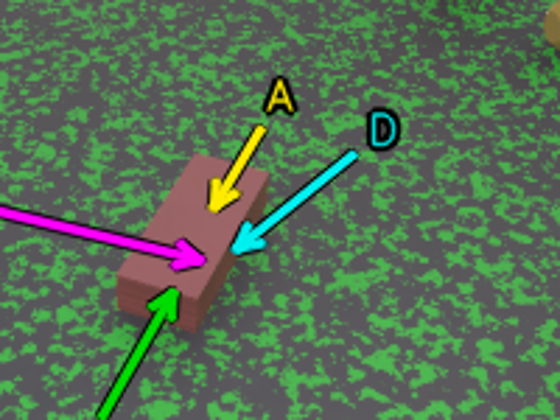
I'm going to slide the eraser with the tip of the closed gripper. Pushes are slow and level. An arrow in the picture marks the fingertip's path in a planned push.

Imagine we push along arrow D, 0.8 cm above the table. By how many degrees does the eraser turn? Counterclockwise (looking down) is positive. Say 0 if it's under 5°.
0
